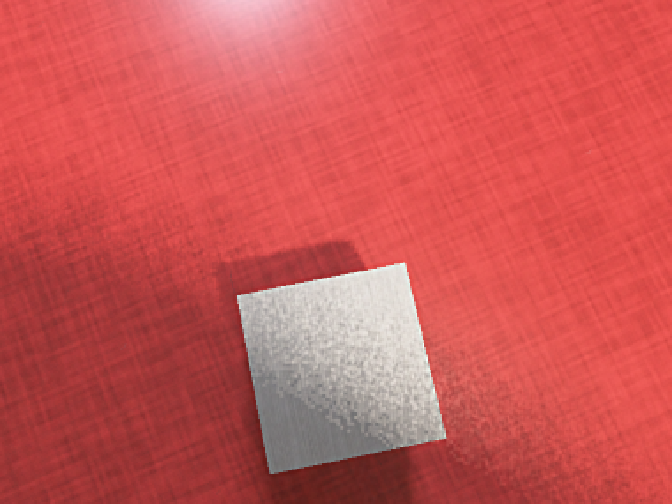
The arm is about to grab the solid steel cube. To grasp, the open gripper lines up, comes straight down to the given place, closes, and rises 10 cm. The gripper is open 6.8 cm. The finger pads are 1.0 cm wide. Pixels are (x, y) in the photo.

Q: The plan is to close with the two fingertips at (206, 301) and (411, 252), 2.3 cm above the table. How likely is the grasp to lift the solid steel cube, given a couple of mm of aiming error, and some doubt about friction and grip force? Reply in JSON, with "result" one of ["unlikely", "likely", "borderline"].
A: {"result": "borderline"}
